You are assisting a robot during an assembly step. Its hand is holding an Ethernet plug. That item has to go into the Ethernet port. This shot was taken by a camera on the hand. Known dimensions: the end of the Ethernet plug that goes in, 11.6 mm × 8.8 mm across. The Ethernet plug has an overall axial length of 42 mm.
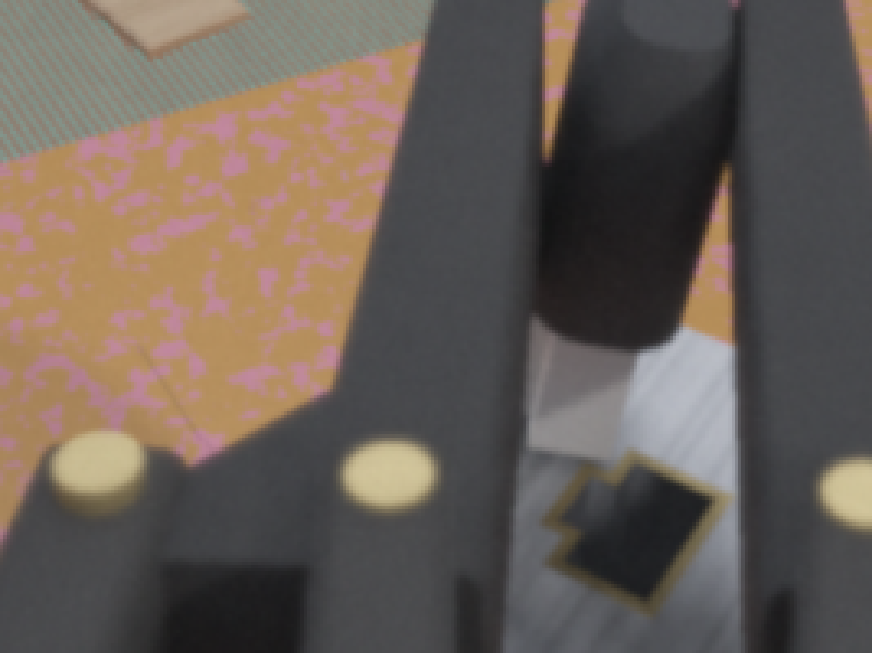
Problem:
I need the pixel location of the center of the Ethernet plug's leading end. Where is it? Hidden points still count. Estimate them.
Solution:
[572, 399]
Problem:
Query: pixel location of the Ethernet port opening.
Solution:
[640, 529]
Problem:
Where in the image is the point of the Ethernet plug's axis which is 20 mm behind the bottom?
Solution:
[618, 220]
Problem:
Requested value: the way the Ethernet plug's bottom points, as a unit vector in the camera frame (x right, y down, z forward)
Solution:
[-0.17, 0.83, 0.53]
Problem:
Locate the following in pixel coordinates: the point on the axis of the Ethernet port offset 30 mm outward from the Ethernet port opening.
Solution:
[685, 221]
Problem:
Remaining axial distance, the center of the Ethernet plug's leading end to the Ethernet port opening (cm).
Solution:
0.08 cm
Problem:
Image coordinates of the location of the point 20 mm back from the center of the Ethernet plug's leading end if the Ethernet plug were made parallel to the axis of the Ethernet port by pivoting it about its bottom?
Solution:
[596, 204]
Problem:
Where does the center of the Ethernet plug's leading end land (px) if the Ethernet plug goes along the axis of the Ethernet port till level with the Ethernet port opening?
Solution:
[571, 407]
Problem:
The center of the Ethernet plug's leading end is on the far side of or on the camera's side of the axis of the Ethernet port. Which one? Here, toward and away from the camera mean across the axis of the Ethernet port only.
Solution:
far side
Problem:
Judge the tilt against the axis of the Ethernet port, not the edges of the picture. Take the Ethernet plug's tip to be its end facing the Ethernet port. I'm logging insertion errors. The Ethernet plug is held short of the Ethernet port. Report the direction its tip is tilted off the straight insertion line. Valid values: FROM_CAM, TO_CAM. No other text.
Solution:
FROM_CAM
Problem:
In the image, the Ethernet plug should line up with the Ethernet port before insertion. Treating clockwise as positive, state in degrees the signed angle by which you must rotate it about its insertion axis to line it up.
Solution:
+26°
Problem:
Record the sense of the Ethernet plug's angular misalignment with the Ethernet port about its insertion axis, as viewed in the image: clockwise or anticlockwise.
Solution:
anticlockwise
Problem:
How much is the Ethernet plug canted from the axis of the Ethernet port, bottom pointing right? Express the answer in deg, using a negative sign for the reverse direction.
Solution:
-5
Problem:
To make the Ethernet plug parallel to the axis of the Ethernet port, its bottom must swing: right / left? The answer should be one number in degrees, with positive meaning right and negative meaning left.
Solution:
+5
